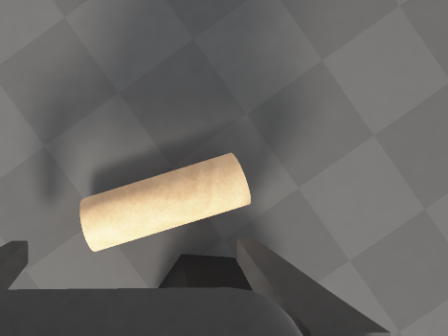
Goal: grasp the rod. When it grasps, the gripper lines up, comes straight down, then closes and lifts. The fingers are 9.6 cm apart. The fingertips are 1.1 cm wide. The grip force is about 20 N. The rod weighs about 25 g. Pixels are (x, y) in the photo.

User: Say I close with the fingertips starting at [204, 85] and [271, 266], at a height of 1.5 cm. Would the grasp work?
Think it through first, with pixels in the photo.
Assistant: Way in: clear.
The fingers overlap it by 1.1 cm from their tips.
Width at the pads: 2.5 cm
Once gripped, the pads press on it about 5° from head-on.
Weight: about 25 g
Center of mass: [164, 201], 3.8 cm horizontally from the middle of where it's gripped
The pads can hold that.
Answer: Yes
